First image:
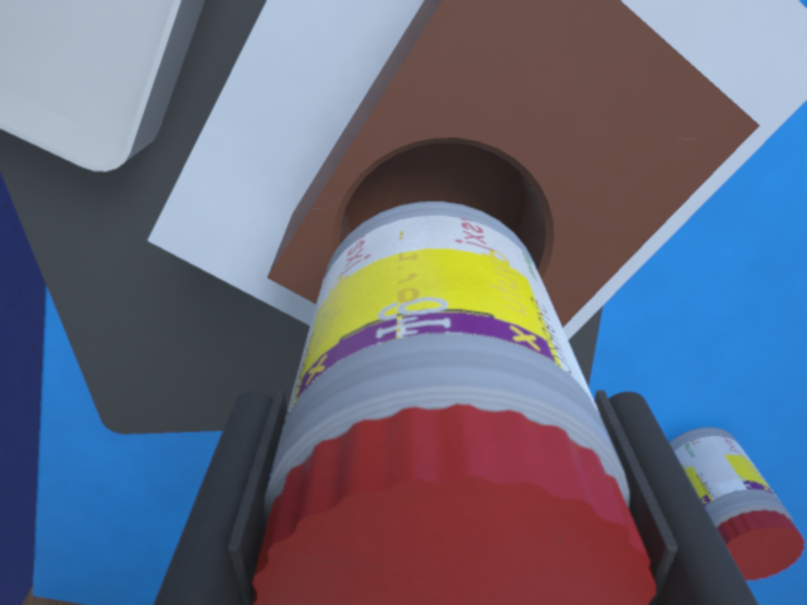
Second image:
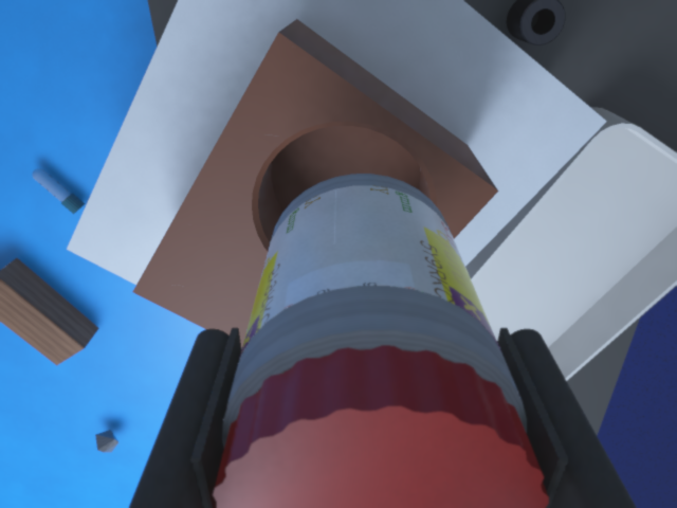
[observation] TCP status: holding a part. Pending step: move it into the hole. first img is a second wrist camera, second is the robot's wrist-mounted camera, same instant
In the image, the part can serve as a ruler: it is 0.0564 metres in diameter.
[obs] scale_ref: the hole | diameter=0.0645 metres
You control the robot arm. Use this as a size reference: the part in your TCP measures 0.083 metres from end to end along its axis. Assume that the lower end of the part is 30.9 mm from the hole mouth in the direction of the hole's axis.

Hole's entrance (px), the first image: (443, 248)
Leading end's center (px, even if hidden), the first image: (430, 300)
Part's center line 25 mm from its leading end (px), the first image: (434, 357)
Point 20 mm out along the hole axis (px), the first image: (448, 279)
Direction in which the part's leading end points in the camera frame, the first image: [0.00, -0.50, 0.86]
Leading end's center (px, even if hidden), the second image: (360, 256)
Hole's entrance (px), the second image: (343, 213)
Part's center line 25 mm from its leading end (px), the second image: (363, 304)
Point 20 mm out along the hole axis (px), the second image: (342, 239)
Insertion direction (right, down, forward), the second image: [0.03, -0.50, 0.87]
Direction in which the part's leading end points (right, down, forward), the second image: [0.00, -0.50, 0.86]
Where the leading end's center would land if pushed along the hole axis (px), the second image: (359, 213)
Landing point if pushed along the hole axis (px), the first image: (424, 249)
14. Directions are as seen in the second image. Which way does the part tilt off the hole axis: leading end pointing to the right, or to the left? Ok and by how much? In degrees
1° left
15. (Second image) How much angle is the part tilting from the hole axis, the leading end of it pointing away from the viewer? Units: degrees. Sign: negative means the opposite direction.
0
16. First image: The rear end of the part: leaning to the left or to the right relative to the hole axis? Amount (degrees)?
1° left
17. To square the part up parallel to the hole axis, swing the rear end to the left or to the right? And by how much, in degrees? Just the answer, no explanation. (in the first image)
1° right
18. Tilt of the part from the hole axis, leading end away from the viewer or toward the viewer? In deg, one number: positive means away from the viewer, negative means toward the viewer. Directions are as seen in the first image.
1
